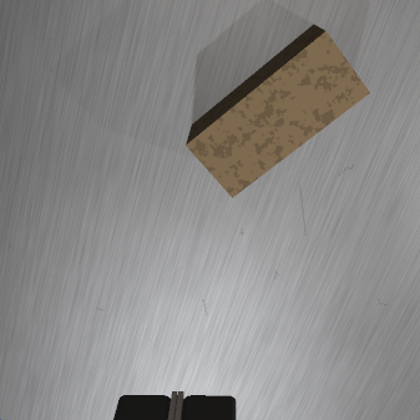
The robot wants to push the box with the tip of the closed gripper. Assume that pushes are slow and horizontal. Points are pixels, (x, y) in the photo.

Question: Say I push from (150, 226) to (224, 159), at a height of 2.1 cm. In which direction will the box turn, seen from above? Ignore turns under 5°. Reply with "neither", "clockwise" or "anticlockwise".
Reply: neither
